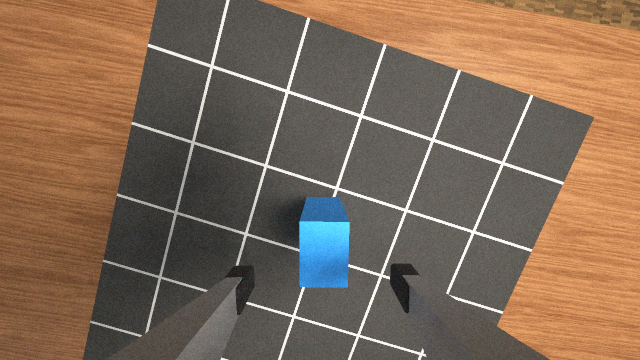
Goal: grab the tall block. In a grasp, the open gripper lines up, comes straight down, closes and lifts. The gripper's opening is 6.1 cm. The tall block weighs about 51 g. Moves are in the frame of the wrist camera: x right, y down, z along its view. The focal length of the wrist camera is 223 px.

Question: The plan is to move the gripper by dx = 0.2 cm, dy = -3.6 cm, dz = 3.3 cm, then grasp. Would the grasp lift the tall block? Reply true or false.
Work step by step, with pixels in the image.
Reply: Open fingertips: (274, 191) and (375, 190)
Their height above the table: 4.0 cm
Way in: clear.
Between the pads: nothing. They close 0.8 cm to the side of it.
Answer: false
